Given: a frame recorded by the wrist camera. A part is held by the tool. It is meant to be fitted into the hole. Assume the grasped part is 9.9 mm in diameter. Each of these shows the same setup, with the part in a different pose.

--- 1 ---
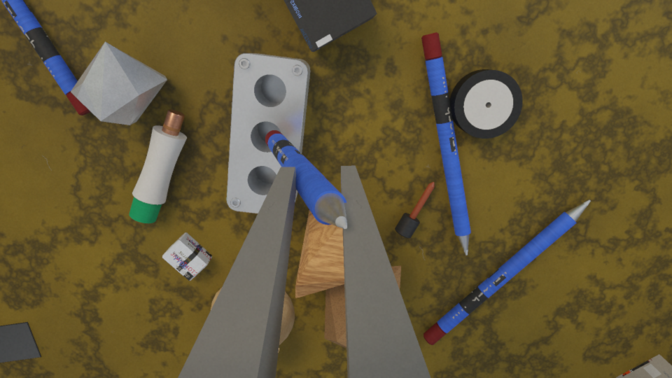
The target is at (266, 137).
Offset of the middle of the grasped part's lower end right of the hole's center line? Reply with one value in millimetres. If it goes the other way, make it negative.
5.6
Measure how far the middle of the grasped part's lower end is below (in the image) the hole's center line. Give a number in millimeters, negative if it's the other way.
-0.6

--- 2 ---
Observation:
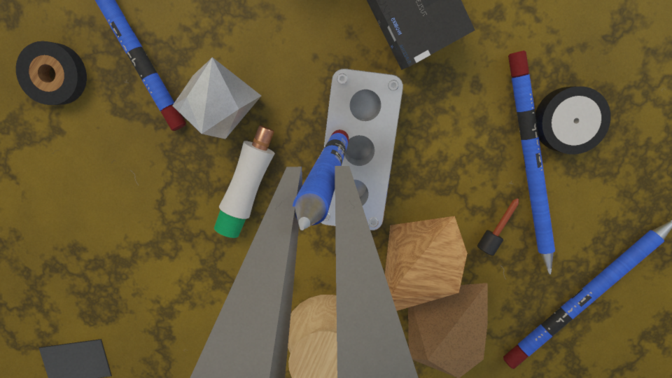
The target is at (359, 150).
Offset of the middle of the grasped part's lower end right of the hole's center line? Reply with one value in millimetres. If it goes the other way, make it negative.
-10.8
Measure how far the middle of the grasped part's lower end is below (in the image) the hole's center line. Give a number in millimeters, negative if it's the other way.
-7.6

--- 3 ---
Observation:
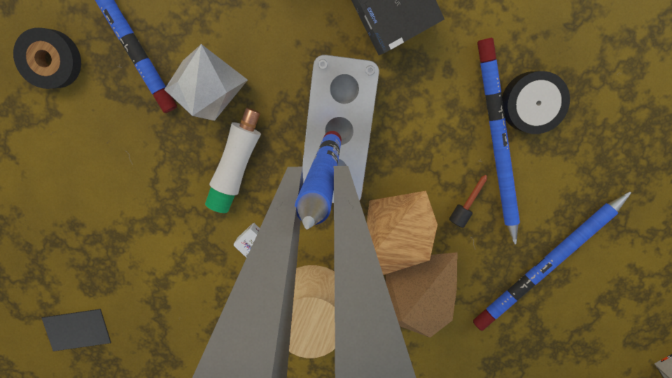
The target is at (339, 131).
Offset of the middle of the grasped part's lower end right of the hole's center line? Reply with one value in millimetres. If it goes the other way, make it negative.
-4.0
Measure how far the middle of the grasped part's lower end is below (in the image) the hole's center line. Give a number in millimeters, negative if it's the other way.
0.8

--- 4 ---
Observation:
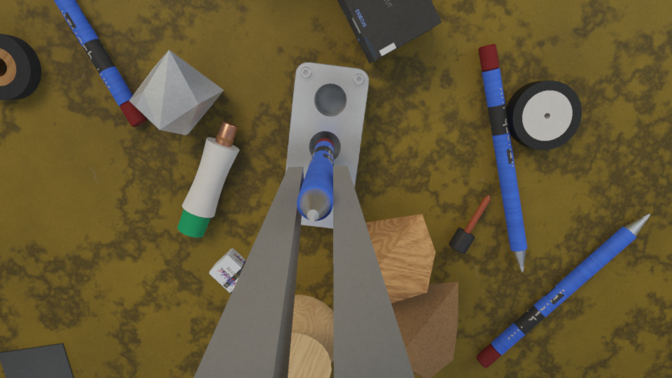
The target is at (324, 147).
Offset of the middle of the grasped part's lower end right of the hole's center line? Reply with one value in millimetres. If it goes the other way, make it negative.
0.0
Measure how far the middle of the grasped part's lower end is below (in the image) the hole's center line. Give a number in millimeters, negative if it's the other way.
0.0

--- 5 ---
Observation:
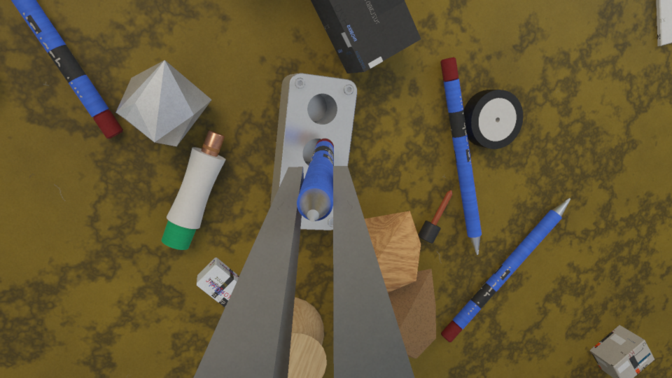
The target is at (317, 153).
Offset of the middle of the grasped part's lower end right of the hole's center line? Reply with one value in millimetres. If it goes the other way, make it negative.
1.2
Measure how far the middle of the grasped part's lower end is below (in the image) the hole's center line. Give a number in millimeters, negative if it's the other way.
-5.4

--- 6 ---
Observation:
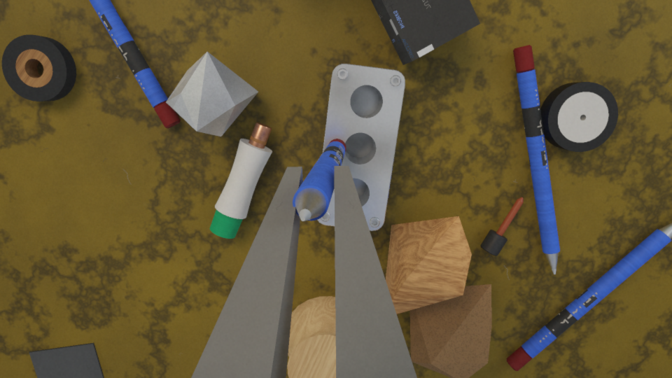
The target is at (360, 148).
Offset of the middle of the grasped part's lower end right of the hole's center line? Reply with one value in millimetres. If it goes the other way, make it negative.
-12.5
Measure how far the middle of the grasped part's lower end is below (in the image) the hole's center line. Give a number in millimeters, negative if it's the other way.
-0.6

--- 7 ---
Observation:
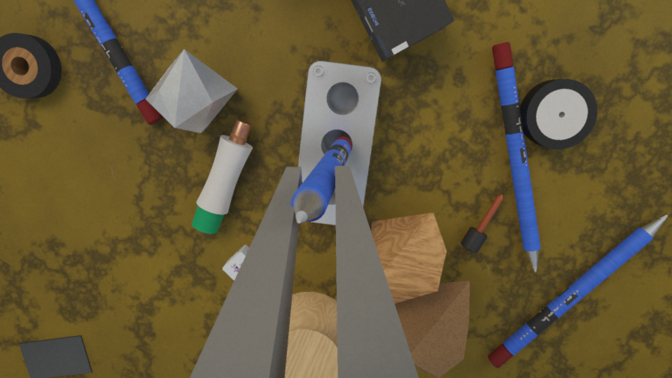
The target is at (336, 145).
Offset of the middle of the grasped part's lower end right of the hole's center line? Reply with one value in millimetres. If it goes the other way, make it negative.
3.5
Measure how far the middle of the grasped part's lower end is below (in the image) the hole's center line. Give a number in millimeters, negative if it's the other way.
-0.2

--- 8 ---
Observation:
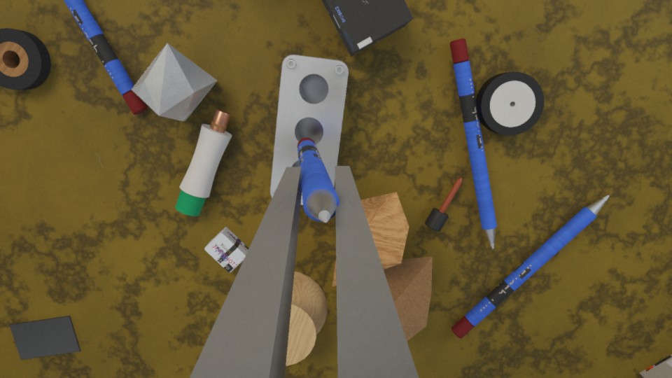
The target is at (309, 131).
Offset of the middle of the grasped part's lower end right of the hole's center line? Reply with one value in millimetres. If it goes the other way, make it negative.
0.1
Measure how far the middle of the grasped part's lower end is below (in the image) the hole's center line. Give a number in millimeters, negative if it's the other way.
5.3
